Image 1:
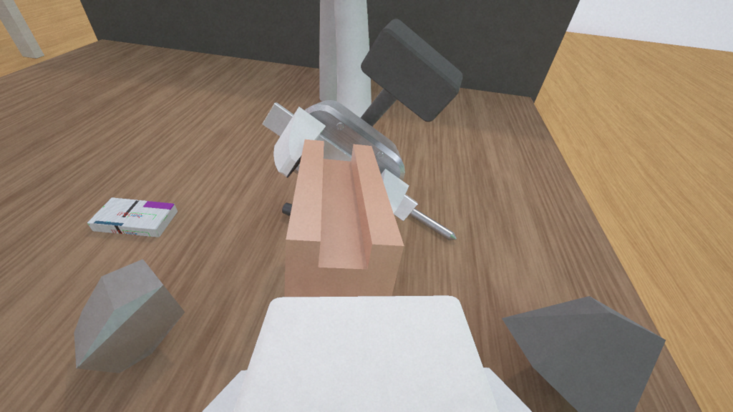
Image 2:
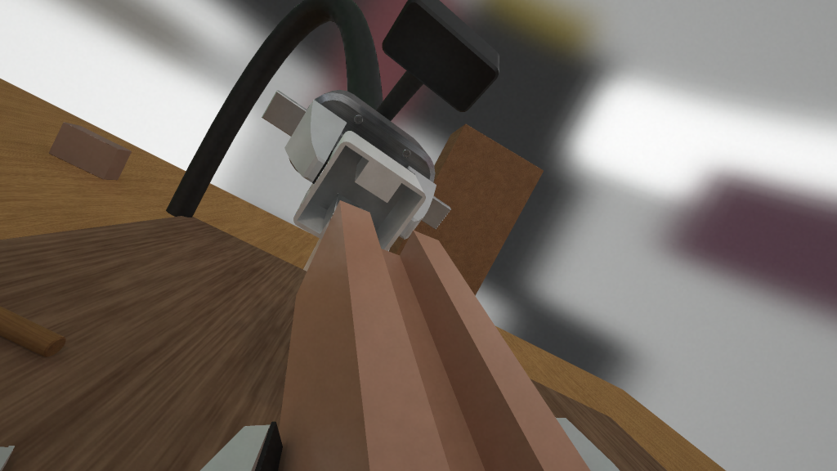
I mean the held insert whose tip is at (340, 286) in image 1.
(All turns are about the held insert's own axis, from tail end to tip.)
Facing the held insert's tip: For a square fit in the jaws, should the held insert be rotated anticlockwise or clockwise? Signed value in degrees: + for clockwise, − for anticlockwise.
28
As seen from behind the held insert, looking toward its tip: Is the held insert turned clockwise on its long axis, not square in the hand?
Yes
